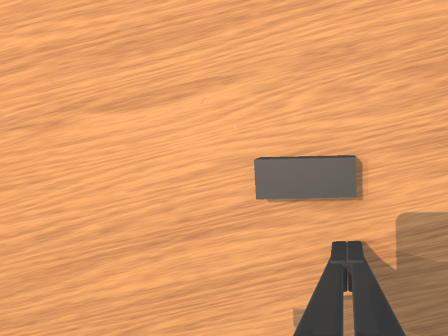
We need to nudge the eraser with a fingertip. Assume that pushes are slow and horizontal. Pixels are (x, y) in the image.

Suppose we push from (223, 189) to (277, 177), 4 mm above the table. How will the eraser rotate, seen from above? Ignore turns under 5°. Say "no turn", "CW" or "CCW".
no turn
